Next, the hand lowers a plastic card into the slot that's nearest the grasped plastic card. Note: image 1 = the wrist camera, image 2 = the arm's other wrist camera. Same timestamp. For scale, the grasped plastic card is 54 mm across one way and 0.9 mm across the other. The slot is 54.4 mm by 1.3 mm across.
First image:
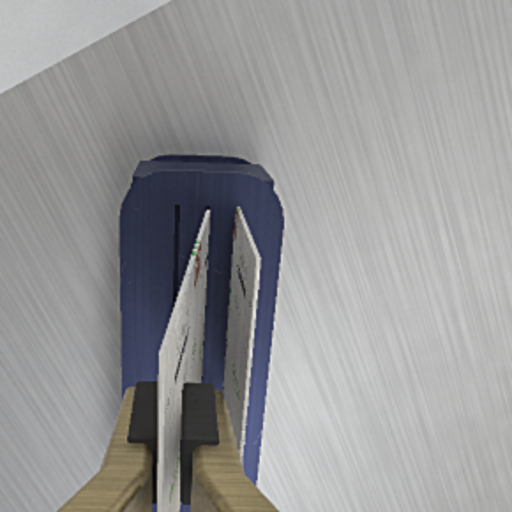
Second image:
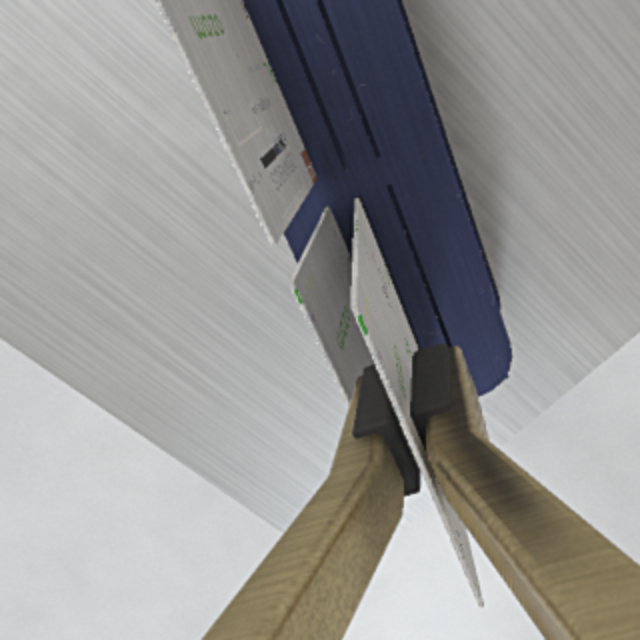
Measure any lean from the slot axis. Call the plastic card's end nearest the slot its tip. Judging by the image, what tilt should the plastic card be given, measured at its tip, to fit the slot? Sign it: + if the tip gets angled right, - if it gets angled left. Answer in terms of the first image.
-7°
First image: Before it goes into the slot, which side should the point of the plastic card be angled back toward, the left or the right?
It should be angled back toward the left.
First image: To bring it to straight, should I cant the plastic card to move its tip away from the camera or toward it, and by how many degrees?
Tip away from the camera, 2°
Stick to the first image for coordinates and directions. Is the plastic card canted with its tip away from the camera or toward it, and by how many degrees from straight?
Tip toward the camera, 2°
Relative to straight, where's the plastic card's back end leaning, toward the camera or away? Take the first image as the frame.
It's leaning away from the camera.
